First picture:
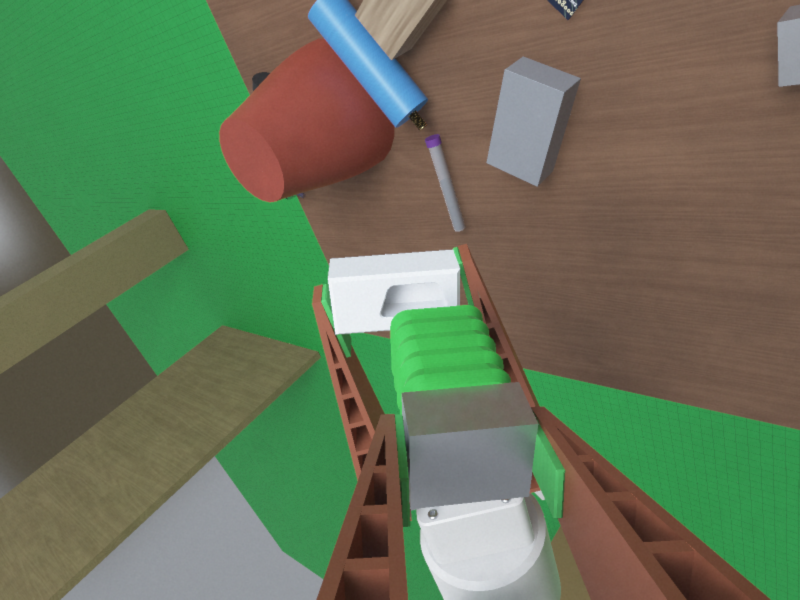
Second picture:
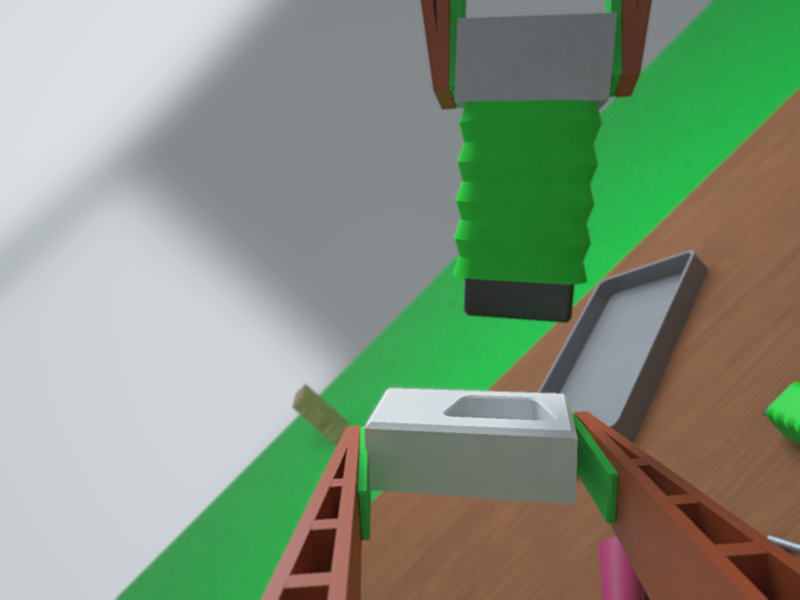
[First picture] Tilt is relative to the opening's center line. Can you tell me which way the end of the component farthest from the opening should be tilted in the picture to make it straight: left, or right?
Left
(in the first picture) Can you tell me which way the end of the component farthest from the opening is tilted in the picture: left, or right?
Right
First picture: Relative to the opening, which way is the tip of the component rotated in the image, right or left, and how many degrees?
Left, 3 degrees
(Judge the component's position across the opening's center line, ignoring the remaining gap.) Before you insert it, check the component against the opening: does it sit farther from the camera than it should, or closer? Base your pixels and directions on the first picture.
Closer
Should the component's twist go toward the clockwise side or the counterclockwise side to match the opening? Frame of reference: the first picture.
counterclockwise
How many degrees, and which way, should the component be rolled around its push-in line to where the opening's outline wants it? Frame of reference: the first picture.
2° counterclockwise.
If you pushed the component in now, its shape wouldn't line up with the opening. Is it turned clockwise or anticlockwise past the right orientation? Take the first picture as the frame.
It's turned clockwise past it.
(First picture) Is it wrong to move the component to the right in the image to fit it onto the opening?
Yes
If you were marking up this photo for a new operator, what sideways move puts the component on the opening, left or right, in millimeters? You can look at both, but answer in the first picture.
Left, 4.1 mm
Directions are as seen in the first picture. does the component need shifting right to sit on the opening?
no
